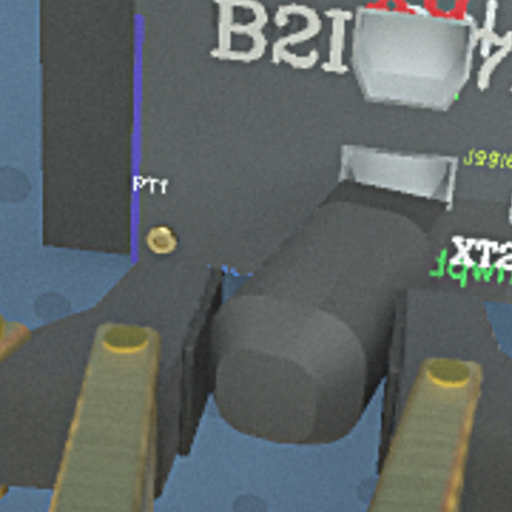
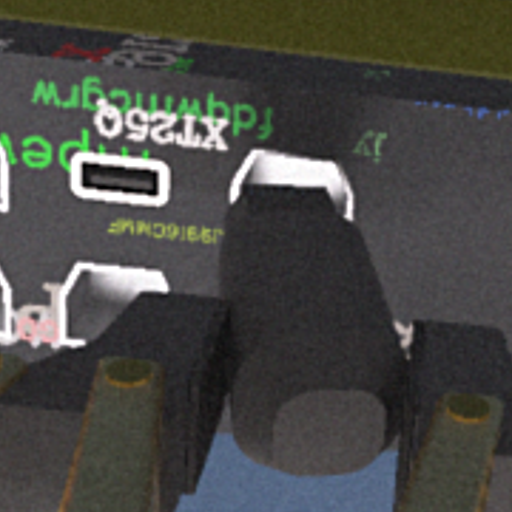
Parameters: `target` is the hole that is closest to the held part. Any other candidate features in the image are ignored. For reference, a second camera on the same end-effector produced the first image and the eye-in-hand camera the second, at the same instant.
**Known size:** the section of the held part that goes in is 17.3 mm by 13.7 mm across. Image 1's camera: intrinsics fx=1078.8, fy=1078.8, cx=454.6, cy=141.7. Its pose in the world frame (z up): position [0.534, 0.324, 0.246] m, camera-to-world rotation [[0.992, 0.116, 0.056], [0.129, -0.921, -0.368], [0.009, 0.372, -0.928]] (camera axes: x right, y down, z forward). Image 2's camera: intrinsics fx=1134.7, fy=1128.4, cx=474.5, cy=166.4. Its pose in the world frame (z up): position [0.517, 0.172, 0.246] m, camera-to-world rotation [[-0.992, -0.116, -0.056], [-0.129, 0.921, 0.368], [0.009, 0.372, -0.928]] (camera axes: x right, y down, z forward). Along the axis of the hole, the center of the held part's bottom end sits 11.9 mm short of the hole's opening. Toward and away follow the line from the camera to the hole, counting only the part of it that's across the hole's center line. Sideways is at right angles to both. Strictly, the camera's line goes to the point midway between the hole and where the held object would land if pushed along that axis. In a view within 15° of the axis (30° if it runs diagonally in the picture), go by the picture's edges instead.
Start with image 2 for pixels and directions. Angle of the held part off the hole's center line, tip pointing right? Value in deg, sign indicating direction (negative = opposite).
-14

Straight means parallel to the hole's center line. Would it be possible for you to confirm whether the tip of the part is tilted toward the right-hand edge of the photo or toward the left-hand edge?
It is tilted toward the left-hand edge.

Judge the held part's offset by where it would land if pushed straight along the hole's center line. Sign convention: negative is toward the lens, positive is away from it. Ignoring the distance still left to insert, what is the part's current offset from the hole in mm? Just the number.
-1

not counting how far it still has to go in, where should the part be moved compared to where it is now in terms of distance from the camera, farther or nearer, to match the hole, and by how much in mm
farther, 1 mm
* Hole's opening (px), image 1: [395, 193]
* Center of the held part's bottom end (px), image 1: [391, 228]
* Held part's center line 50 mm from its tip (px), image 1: [268, 392]
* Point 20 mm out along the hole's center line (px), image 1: [390, 247]
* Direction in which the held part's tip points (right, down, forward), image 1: [0.23, -0.31, 0.92]
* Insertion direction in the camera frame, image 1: [-0.01, -0.37, 0.93]
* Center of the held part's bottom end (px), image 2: [282, 224]
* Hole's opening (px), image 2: [292, 198]
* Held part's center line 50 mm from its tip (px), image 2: [328, 428]
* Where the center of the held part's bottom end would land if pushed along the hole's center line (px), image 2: [293, 193]
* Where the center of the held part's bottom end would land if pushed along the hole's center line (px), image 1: [394, 197]
